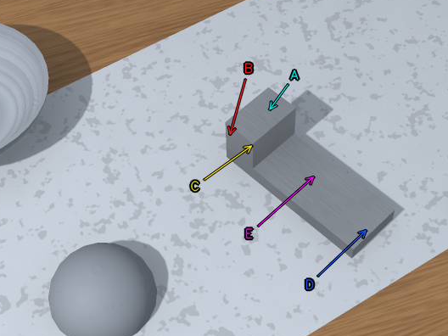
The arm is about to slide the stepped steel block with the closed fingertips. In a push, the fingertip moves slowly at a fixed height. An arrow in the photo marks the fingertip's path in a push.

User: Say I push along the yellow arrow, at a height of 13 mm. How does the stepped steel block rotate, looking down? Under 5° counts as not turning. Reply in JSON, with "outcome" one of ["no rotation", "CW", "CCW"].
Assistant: {"outcome": "CW"}
